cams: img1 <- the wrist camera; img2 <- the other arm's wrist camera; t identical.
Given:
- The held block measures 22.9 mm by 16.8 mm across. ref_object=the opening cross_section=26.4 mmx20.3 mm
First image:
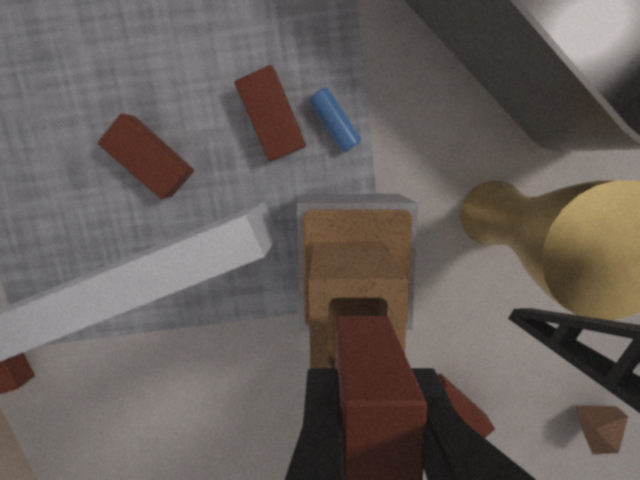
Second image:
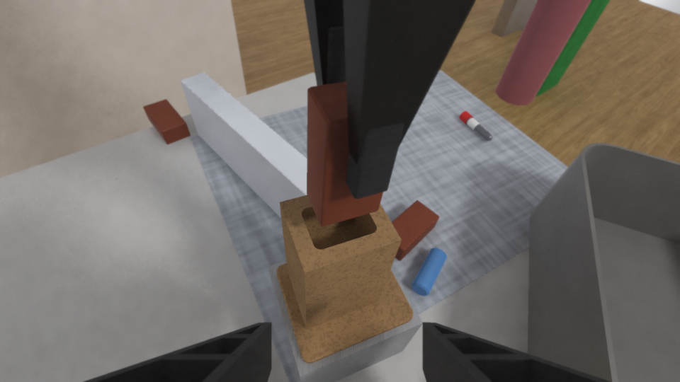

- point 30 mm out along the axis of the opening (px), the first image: (366, 381)
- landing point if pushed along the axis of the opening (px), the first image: (358, 332)
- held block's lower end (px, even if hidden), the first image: (361, 349)
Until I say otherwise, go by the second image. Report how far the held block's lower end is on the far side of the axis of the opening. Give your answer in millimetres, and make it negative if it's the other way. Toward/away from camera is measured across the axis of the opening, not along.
0
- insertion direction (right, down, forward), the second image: [-0.08, 0.66, 0.75]
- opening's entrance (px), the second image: (338, 220)
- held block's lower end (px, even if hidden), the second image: (342, 202)
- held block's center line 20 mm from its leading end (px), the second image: (347, 165)
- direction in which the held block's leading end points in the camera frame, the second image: [-0.09, 0.65, 0.75]
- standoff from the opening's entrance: 12 mm
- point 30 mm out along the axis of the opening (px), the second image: (344, 168)
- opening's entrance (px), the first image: (357, 333)
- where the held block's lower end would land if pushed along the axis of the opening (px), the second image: (340, 220)
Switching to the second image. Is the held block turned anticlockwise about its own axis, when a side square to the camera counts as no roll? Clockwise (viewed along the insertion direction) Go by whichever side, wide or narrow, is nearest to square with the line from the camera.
yes
